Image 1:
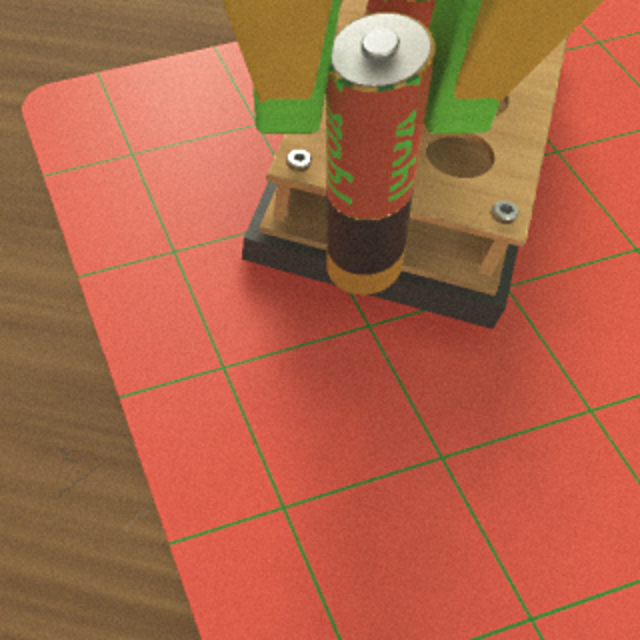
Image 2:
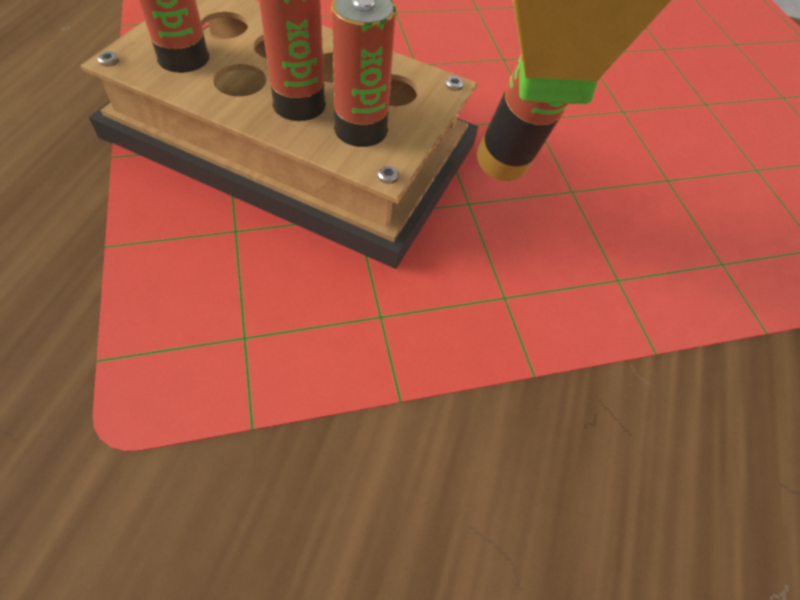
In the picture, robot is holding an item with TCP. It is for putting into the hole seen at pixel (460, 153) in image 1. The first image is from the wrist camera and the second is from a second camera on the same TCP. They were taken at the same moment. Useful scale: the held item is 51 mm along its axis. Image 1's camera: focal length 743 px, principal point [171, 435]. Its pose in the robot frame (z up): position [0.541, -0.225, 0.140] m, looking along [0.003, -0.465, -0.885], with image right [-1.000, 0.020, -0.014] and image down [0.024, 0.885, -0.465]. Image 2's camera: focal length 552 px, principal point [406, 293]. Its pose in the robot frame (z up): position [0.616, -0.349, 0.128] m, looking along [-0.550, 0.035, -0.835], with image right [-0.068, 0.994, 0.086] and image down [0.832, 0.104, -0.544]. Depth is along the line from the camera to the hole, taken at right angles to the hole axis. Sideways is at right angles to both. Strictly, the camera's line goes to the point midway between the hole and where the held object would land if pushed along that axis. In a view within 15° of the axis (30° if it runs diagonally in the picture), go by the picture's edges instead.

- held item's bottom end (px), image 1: [364, 264]
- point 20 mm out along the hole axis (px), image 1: [494, 70]
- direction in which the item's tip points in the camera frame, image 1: [0.19, 0.37, 0.91]
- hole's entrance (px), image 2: [393, 89]
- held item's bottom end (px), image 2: [502, 159]
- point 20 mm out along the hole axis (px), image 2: [398, 24]
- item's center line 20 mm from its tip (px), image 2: [530, 108]
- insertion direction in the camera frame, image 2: [-0.09, 0.54, 0.83]
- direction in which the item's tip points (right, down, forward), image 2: [-0.16, 0.37, 0.91]
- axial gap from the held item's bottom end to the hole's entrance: 1.5 mm
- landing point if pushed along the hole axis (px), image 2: [501, 163]
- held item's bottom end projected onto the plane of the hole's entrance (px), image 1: [362, 269]

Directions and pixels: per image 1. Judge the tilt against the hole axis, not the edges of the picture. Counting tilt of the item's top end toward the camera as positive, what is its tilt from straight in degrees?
9°

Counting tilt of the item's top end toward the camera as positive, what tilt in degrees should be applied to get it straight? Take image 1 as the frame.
-9°

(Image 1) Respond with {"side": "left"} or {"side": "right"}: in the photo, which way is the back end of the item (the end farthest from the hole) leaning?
{"side": "left"}

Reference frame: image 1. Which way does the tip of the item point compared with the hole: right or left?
Right

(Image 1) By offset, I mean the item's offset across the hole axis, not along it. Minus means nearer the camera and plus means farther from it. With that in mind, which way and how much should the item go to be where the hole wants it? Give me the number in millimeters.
+39.1 mm

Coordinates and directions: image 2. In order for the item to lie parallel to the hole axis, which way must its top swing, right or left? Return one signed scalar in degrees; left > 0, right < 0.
6
